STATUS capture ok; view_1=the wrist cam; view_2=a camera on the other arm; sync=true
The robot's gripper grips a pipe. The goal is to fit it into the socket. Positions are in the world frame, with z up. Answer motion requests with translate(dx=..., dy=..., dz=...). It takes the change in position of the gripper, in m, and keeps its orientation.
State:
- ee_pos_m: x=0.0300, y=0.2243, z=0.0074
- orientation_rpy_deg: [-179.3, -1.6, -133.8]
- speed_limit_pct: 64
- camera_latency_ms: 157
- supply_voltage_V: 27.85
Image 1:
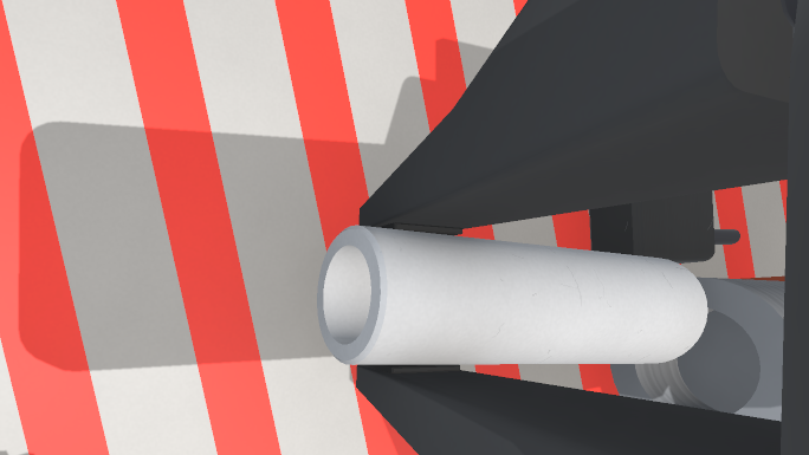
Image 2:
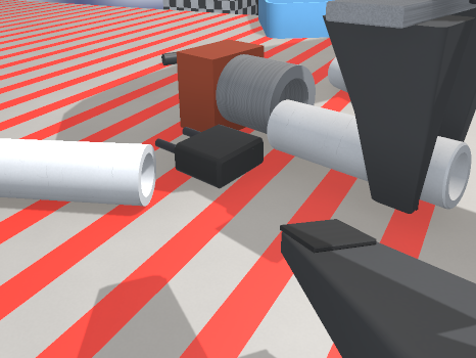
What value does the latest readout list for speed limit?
64%
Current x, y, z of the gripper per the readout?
x=0.0300, y=0.2243, z=0.0074
